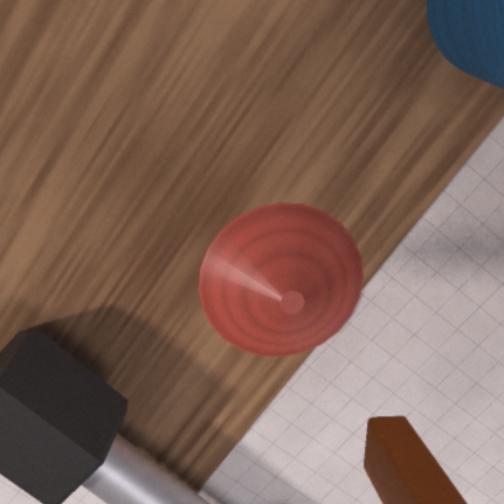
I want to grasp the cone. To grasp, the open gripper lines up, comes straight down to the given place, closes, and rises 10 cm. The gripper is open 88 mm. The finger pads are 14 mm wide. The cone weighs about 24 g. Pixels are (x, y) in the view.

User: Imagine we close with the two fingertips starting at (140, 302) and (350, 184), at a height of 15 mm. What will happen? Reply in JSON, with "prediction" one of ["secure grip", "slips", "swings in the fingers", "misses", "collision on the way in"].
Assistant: {"prediction": "misses"}
